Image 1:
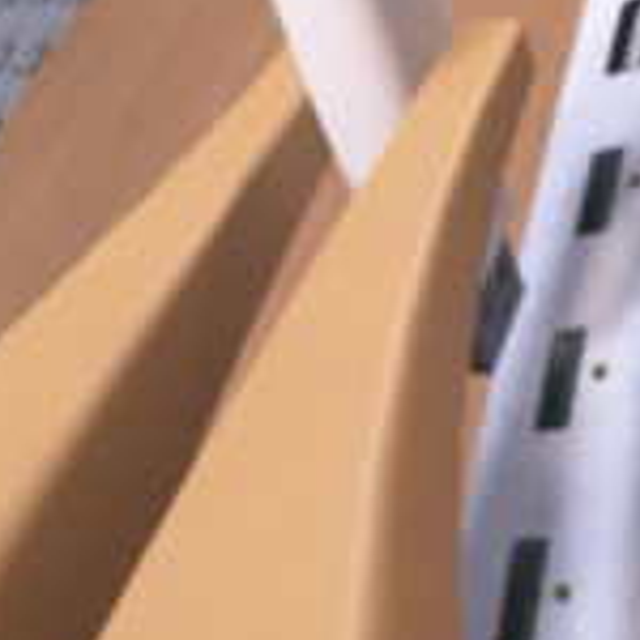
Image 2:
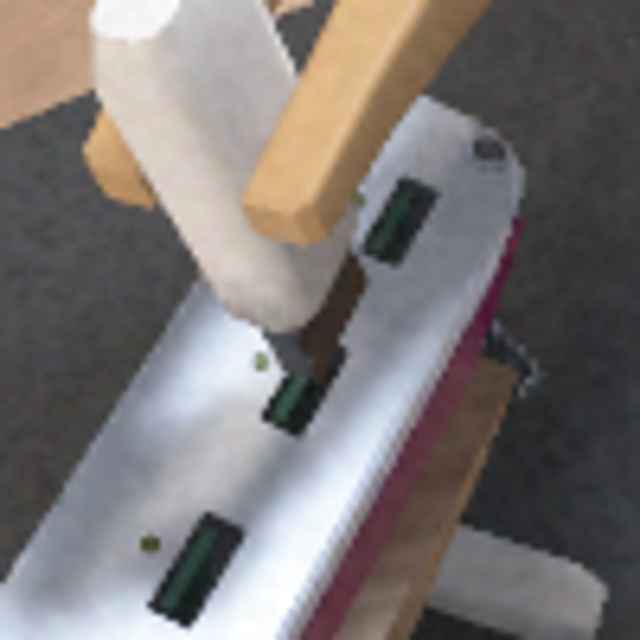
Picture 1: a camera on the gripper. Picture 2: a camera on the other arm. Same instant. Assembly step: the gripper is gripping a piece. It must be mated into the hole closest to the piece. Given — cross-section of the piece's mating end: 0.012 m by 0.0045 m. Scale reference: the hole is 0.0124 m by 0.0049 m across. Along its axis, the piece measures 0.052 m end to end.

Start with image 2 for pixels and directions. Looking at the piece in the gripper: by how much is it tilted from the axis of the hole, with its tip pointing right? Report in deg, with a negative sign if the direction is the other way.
21
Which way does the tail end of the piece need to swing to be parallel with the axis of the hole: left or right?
right
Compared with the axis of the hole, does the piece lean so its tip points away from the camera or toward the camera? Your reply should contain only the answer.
away
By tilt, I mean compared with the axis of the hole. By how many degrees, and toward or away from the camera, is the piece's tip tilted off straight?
6 degrees, away from the camera.
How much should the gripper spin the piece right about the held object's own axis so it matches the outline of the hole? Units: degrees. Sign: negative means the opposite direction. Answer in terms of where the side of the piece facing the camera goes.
0
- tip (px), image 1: (491, 330)
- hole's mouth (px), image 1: (560, 378)
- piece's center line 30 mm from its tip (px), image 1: (399, 98)
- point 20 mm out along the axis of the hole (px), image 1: (441, 279)
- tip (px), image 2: (326, 326)
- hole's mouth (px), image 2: (305, 383)
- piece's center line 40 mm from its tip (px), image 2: (198, 78)
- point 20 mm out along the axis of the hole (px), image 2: (329, 273)
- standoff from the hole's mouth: 11.0 mm
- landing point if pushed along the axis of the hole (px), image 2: (313, 384)
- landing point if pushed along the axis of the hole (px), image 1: (555, 382)
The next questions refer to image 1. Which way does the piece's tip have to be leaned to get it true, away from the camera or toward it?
Toward
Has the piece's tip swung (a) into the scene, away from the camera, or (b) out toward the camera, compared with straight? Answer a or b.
a
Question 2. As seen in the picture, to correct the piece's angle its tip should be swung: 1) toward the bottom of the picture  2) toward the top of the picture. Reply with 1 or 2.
2
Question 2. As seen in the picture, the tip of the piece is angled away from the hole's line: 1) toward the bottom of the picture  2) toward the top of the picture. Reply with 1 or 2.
1
